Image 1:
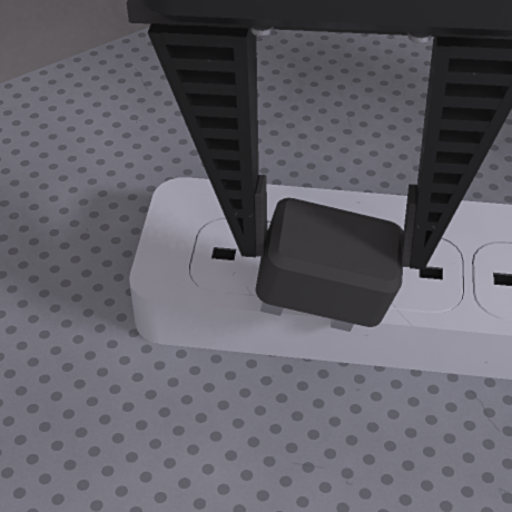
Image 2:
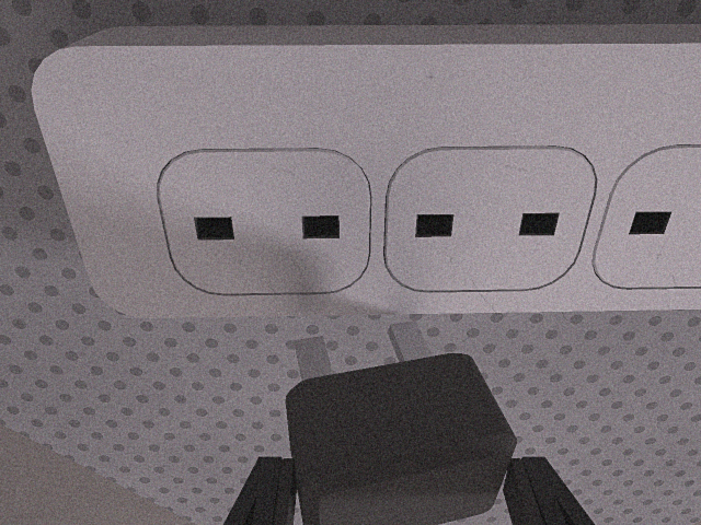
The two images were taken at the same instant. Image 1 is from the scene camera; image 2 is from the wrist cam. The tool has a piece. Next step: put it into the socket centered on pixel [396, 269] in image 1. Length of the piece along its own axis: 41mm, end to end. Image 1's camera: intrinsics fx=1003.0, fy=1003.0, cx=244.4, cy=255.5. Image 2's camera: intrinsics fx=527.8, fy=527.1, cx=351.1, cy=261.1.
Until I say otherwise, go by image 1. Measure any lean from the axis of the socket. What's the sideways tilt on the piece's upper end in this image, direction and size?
Right, 12°
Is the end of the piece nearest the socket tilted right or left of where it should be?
left
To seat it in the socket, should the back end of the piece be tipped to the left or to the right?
left
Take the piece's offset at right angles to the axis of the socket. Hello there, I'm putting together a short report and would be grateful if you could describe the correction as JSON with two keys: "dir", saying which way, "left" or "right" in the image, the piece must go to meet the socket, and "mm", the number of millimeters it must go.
{"dir": "right", "mm": 26.9}
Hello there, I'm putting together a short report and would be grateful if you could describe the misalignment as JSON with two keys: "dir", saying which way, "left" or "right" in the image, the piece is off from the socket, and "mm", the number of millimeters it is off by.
{"dir": "left", "mm": 26.9}
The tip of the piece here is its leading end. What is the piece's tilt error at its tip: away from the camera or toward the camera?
The tip is off by 6° away from the camera.
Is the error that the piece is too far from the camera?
No
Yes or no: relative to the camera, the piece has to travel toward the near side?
No
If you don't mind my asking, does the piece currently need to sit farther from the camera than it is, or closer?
farther
